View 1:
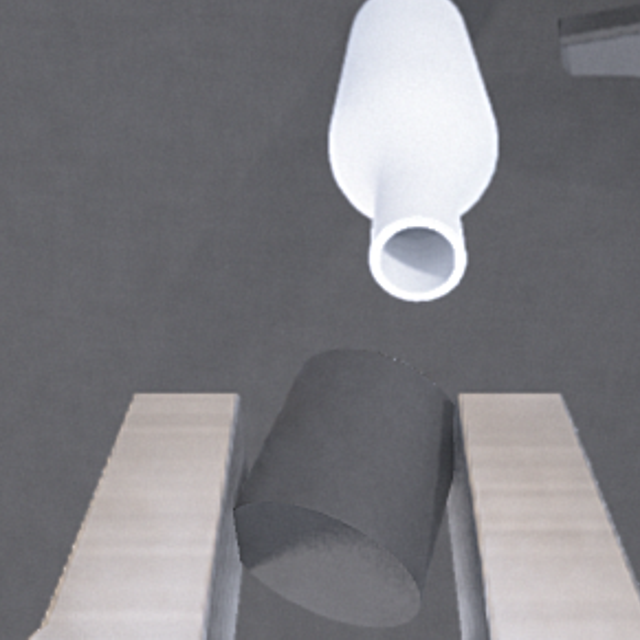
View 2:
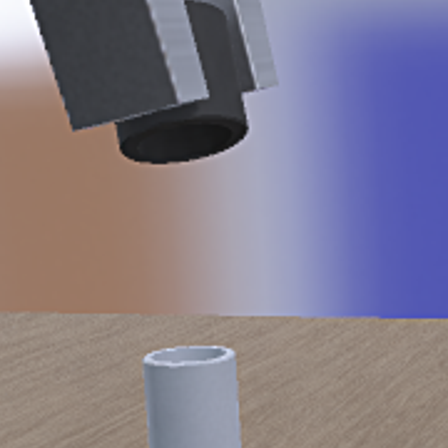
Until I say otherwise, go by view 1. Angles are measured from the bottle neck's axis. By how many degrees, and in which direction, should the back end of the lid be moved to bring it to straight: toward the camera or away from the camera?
14°, toward the camera

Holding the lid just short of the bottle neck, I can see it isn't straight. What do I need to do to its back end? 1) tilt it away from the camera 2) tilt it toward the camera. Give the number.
2

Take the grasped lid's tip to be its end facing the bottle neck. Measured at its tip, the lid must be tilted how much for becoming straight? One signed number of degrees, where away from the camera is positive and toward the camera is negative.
+14°

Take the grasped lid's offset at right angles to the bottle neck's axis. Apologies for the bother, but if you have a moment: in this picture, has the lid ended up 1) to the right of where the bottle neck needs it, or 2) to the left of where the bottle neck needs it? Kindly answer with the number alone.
2

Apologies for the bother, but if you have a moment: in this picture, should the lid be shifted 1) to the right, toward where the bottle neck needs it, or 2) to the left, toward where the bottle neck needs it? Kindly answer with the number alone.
1

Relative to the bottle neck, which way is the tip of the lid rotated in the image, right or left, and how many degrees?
Right, 16 degrees

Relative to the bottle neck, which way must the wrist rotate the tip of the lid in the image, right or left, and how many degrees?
Left, 16 degrees
